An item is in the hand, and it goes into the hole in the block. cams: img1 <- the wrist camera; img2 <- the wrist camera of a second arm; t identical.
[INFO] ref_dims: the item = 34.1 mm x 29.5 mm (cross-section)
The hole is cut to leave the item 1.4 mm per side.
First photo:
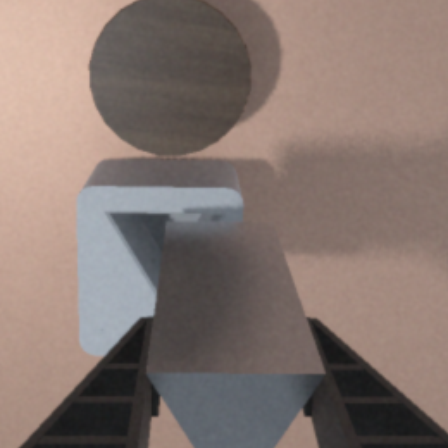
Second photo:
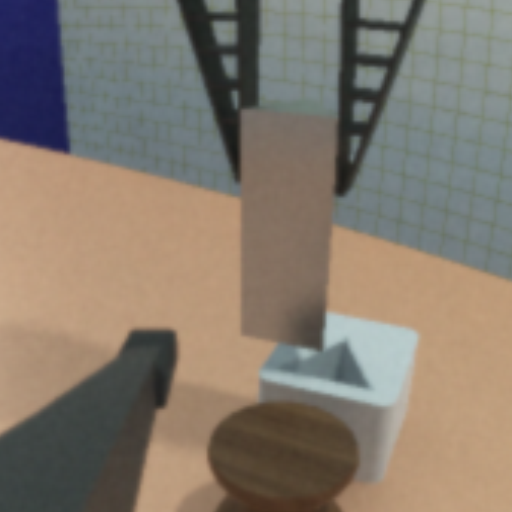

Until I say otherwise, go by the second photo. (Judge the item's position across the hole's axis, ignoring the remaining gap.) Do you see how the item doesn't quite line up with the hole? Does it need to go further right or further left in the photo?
It needs to go further right.
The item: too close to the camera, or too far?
Too far
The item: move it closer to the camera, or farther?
Closer
